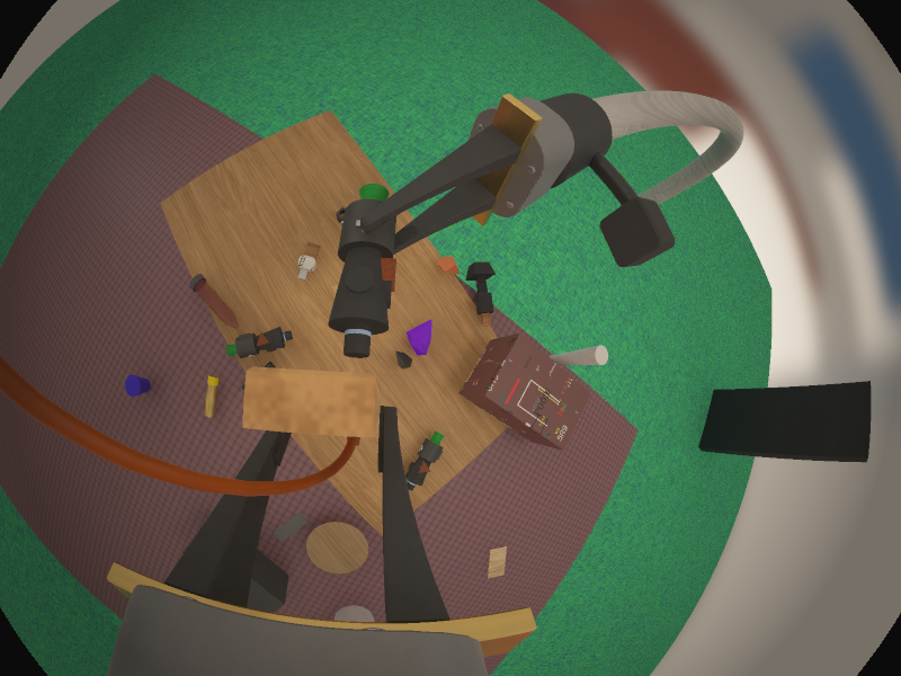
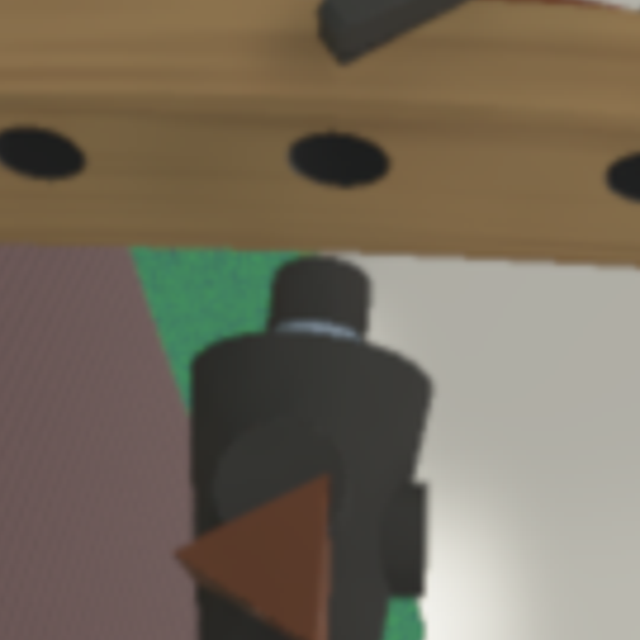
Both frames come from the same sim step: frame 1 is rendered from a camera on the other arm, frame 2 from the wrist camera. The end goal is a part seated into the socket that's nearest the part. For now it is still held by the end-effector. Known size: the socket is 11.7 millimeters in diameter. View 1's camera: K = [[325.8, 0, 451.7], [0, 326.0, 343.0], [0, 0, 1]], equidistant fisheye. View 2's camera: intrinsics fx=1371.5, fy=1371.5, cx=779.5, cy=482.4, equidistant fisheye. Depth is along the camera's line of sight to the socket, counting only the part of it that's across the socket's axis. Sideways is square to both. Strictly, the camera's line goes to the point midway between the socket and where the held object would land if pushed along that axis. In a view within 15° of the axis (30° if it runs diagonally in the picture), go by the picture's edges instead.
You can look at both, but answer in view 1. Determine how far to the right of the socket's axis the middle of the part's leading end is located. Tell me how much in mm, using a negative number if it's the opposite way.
0
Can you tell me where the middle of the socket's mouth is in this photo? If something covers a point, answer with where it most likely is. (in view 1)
(354, 391)
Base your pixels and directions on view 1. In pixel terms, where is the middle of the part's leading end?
(356, 355)
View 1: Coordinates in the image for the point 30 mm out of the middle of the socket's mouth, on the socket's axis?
(358, 321)
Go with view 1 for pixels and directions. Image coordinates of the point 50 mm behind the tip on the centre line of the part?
(365, 250)
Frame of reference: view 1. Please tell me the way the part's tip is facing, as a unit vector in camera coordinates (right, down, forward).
[0.00, 0.97, -0.24]
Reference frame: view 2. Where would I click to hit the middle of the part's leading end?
(323, 278)
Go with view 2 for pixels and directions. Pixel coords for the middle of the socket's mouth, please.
(338, 161)
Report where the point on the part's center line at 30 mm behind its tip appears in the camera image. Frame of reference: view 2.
(296, 542)
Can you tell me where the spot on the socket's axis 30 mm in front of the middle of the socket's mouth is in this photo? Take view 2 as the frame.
(309, 403)
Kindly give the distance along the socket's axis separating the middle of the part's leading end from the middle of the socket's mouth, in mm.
15 mm
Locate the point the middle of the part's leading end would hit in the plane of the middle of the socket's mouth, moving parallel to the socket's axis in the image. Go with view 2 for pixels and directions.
(338, 161)
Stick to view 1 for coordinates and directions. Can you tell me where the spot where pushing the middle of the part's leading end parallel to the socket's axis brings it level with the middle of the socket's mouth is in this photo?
(354, 391)
